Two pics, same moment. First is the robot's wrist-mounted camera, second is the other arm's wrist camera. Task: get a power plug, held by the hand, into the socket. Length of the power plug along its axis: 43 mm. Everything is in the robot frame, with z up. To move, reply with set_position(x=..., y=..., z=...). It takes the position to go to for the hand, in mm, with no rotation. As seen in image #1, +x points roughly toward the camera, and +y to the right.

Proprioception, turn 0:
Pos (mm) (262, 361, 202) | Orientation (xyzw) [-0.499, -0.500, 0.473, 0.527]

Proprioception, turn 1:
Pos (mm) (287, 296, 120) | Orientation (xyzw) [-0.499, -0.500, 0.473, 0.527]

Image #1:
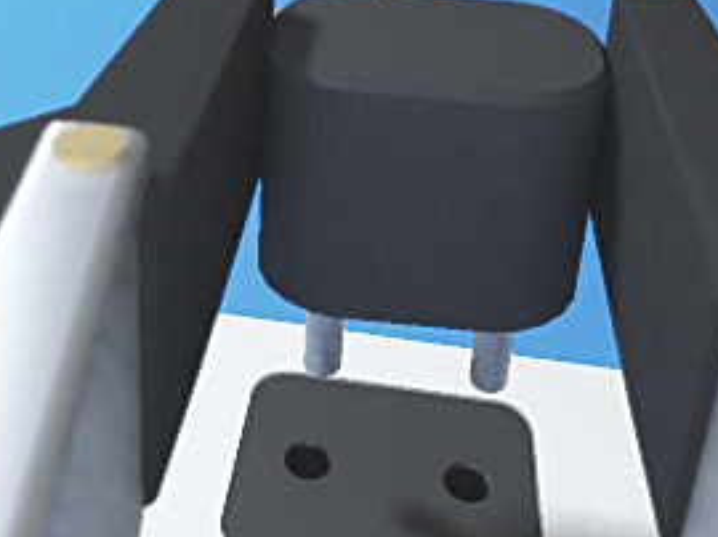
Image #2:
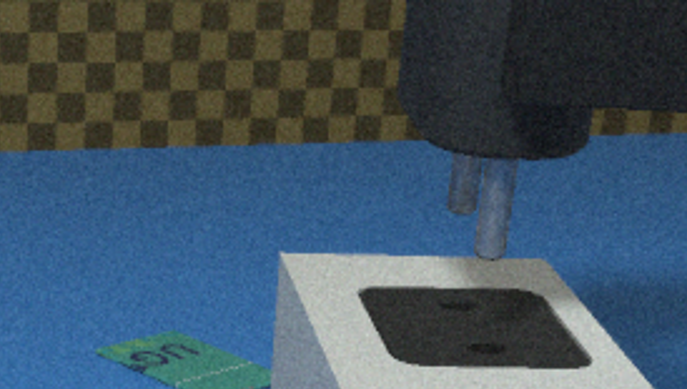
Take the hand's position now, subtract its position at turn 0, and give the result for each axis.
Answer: (25, -65, -82)
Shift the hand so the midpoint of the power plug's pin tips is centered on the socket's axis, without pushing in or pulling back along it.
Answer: set_position(x=288, y=296, z=120)
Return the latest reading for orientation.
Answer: [-0.499, -0.500, 0.473, 0.527]
